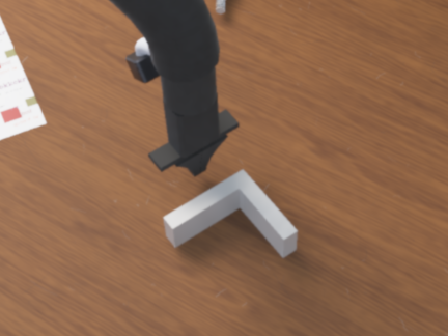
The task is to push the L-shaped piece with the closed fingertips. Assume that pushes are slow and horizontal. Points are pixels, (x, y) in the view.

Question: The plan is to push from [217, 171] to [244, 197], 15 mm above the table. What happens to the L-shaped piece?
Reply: It slides, and turns clockwise by about 10° (seen from above).
